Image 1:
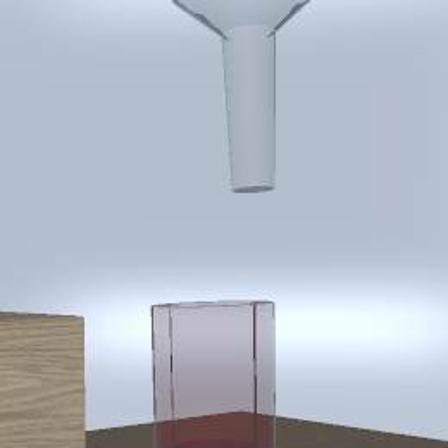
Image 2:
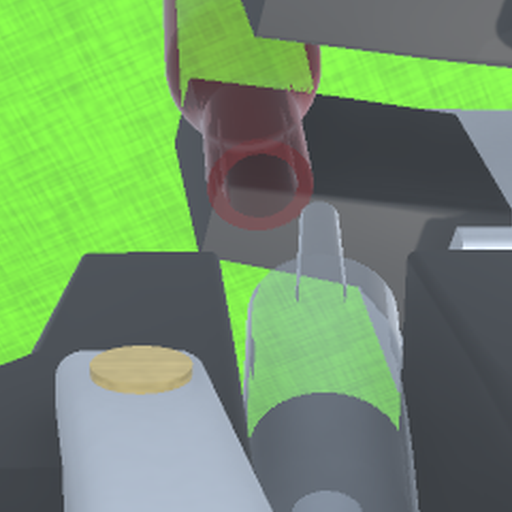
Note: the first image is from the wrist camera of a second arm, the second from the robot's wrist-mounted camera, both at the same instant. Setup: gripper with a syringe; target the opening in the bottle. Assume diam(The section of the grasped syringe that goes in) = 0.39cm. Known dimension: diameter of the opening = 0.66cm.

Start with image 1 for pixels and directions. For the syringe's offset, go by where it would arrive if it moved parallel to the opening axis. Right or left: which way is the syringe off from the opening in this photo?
It's off to the right.
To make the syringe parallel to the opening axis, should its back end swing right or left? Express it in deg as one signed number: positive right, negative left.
+1
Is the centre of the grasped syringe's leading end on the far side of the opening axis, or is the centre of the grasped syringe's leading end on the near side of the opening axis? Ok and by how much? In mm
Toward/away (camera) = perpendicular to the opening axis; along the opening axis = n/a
near side, 3 mm
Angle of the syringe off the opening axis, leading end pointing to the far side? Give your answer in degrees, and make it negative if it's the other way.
-6
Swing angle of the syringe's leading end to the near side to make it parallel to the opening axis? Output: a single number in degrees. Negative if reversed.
-6
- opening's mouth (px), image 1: [212, 303]
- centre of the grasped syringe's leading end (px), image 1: [253, 189]
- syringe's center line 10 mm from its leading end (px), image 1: [249, 50]
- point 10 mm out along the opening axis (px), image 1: [209, 171]
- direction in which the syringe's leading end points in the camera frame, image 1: [0.04, 1.00, 0.05]
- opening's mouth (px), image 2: [260, 186]
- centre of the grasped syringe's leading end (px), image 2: [319, 217]
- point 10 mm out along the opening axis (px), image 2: [269, 248]
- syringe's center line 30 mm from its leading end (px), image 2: [325, 460]
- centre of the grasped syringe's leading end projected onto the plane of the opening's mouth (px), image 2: [308, 167]
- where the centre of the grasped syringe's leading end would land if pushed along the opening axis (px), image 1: [254, 304]
